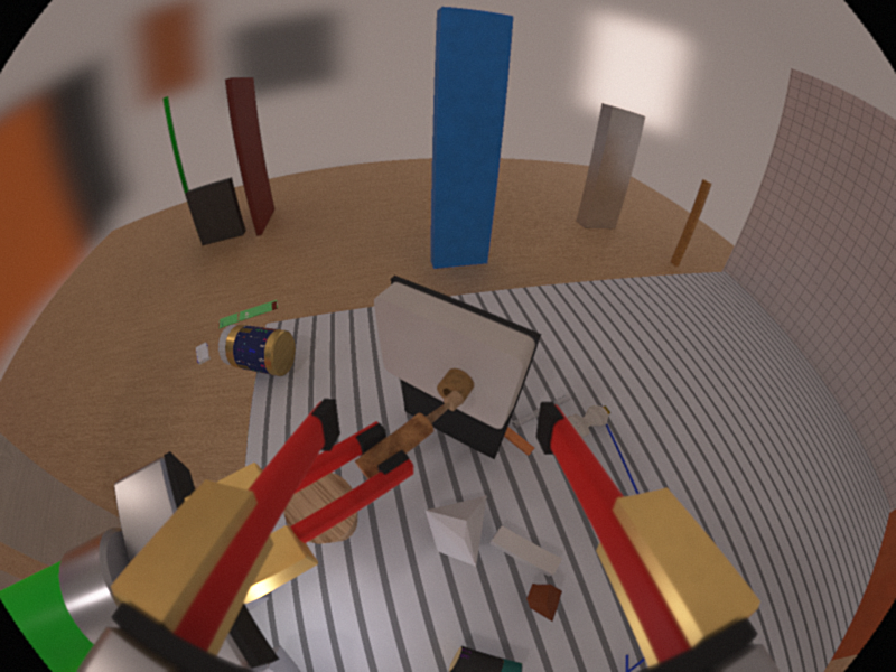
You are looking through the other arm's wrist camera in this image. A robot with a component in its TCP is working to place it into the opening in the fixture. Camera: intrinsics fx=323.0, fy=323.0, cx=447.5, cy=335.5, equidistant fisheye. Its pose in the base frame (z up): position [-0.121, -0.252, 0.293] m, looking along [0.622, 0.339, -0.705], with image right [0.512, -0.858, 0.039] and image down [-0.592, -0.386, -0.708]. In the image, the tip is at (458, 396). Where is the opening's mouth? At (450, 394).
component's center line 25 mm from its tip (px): (427, 421)
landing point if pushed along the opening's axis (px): (459, 395)
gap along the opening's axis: 1.3 mm
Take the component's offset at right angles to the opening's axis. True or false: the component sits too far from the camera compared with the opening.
False
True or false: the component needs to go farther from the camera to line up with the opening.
True
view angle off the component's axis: 66°
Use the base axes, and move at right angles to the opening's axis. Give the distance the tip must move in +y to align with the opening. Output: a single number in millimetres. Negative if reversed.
6.5
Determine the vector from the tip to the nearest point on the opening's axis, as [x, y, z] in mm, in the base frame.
[0.0, 6.5, -4.1]
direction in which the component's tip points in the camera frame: [0.72, -0.49, 0.49]
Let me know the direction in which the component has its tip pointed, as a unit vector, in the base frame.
[0.96, -0.26, 0.03]
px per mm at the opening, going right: 1.6
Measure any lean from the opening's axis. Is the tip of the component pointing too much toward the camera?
Yes
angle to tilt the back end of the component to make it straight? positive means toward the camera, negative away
+6°
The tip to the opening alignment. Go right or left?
left
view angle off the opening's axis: 59°
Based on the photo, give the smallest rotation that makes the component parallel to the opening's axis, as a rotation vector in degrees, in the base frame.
[0, 2, 15]
